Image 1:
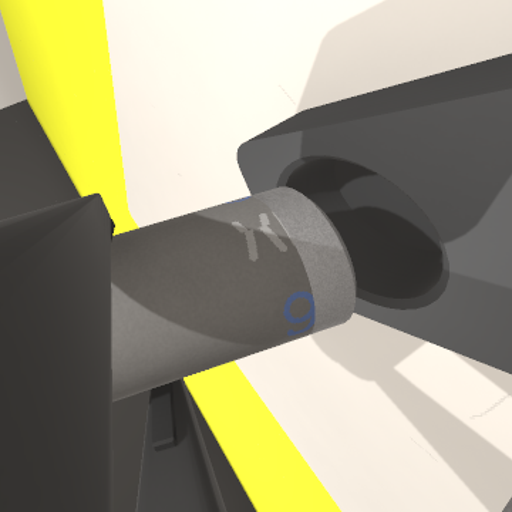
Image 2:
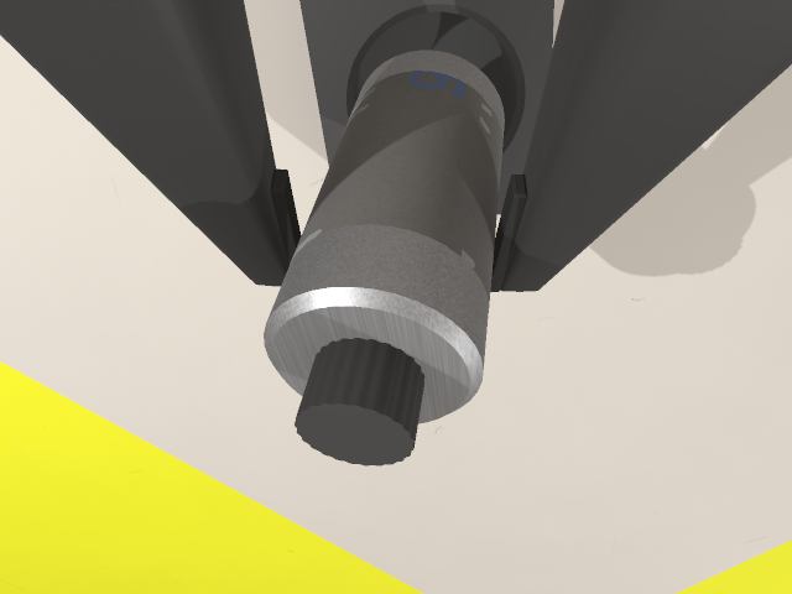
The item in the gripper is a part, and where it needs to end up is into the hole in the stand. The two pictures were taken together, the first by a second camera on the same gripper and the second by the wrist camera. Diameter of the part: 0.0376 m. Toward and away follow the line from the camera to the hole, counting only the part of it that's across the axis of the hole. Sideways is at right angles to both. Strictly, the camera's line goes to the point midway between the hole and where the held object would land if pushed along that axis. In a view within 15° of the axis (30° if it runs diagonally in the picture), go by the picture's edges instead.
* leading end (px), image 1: [308, 250]
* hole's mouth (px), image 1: [343, 231]
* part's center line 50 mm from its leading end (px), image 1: [135, 304]
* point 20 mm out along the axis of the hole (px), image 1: [295, 268]
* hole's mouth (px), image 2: [435, 102]
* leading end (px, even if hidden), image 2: [430, 118]
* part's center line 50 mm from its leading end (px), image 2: [398, 253]
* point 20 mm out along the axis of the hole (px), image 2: [438, 125]
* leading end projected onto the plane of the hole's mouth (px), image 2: [428, 103]
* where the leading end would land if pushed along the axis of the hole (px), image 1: [341, 226]

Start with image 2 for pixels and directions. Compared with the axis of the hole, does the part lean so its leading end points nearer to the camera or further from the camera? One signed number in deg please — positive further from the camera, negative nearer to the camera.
-13

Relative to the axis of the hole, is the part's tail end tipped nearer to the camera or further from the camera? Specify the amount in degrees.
further, 13 deg

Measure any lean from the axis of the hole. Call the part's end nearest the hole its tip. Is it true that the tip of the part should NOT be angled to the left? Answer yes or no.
no

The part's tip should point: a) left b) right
a

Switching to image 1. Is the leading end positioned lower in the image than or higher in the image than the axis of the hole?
higher

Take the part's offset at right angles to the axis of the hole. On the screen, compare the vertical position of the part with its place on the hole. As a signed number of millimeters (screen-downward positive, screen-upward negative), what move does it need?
+2 mm
